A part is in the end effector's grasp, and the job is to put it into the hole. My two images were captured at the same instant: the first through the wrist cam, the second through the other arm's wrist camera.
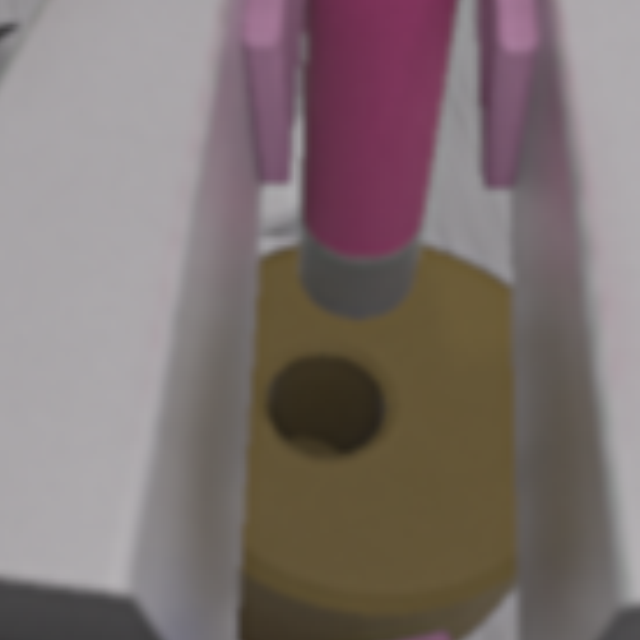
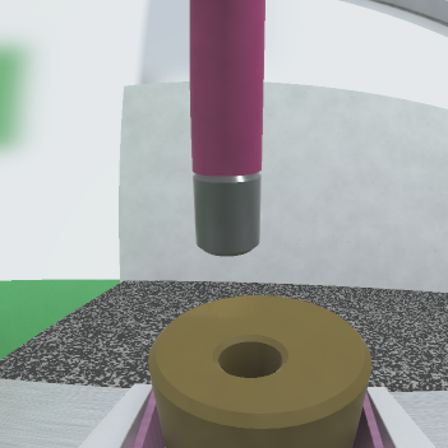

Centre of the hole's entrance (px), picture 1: (327, 400)
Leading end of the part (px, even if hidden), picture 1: (356, 273)
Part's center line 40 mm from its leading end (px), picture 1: (378, 35)
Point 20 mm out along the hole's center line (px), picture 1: (349, 321)
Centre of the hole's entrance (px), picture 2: (250, 354)
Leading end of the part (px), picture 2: (228, 245)
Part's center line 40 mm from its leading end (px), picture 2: (227, 13)
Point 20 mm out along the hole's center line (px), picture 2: (250, 261)
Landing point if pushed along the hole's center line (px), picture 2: (231, 350)
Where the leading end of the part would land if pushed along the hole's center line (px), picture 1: (330, 367)
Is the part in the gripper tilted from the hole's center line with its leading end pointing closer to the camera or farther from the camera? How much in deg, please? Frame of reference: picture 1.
Farther, 3 degrees
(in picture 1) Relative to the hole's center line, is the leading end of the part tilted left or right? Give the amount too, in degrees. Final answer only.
Right, 4 degrees
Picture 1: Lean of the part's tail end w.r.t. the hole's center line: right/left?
Left
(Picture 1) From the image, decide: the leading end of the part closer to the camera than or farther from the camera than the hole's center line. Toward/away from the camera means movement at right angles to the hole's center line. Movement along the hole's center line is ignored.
Farther
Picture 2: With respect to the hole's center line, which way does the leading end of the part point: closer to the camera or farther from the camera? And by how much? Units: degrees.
Farther, 5 degrees
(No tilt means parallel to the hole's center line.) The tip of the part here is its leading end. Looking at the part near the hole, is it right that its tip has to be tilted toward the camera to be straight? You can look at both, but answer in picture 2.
Yes
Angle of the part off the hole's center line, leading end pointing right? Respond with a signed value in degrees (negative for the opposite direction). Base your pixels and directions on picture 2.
-1
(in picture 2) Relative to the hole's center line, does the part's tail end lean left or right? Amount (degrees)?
Right, 1 degree
